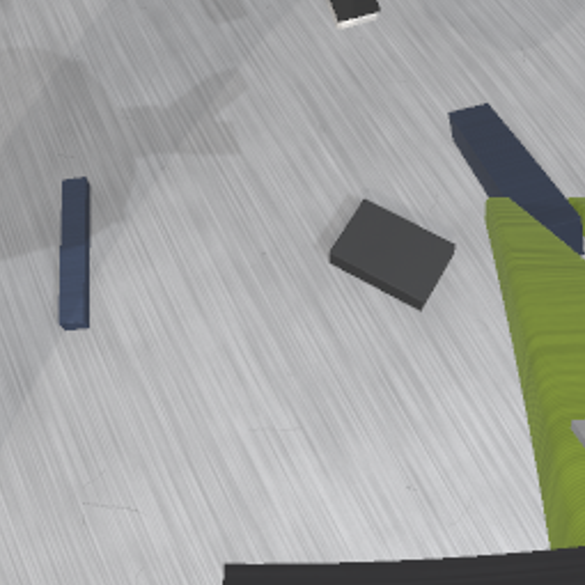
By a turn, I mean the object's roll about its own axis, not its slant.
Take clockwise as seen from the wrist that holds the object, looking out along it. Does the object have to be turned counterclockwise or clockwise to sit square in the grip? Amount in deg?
Clockwise, 15°
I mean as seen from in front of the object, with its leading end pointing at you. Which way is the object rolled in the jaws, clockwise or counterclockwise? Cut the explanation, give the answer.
Clockwise
